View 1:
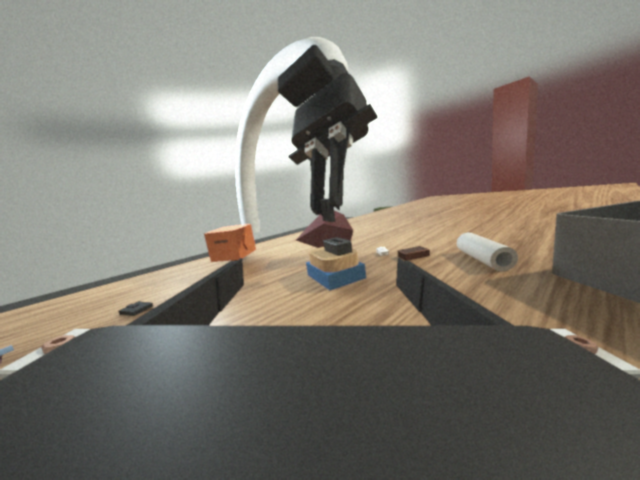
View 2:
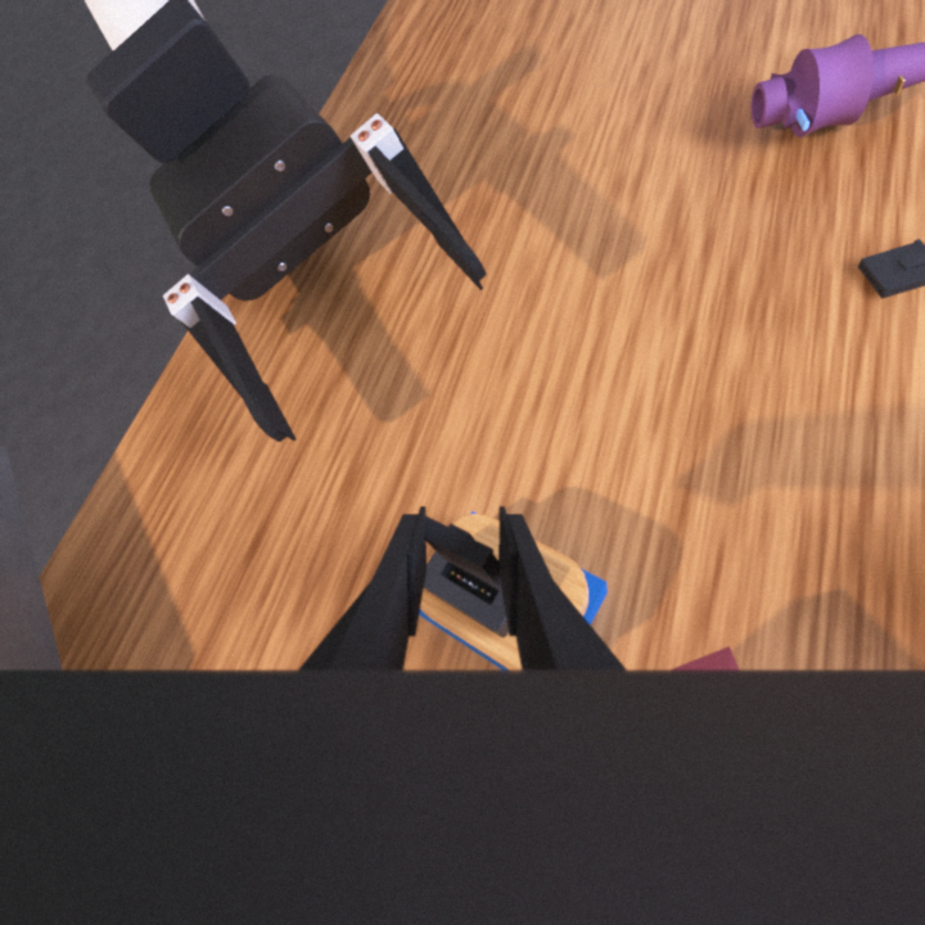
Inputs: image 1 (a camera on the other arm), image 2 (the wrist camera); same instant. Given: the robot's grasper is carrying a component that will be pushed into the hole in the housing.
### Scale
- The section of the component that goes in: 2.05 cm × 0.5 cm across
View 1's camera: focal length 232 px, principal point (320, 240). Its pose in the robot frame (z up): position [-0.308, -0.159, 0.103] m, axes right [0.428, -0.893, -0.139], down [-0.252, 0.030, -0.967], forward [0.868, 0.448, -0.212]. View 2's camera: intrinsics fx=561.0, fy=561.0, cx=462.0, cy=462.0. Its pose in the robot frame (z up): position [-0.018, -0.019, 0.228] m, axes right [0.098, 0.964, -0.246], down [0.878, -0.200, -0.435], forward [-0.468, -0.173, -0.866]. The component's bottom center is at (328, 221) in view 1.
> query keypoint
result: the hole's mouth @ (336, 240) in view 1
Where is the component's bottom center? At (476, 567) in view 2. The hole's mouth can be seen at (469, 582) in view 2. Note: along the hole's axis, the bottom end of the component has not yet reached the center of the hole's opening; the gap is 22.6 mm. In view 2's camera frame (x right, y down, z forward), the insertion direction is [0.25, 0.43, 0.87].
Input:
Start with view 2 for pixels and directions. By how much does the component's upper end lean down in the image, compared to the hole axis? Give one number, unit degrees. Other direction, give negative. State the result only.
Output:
-0.9

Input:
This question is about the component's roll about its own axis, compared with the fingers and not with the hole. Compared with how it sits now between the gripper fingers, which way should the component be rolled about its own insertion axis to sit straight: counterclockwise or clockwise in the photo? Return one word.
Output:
counterclockwise

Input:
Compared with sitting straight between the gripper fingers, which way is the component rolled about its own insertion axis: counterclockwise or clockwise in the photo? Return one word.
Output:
clockwise

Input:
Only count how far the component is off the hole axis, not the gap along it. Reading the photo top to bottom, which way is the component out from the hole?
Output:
Toward the bottom

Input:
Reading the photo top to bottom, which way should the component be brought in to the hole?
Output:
Toward the top

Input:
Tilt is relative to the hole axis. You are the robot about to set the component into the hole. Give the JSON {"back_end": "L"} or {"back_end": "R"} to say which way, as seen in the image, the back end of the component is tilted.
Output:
{"back_end": "L"}

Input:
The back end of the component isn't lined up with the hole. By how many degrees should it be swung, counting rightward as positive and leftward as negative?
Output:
+1.7°

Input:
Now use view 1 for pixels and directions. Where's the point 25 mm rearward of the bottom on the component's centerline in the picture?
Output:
(326, 199)

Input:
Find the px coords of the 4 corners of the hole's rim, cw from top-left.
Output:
(330, 240), (334, 239), (343, 241), (339, 242)

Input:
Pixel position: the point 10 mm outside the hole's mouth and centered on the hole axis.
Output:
(335, 232)

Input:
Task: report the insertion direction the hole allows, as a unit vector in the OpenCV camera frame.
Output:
[0.14, 0.97, 0.21]

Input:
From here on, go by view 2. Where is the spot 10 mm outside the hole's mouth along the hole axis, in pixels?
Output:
(461, 574)

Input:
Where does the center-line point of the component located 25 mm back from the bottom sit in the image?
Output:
(452, 540)

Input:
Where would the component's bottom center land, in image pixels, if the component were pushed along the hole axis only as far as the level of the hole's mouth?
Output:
(491, 585)

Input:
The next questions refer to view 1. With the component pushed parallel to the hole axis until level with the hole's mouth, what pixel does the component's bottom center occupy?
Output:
(331, 240)

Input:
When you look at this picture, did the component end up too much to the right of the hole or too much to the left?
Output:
left
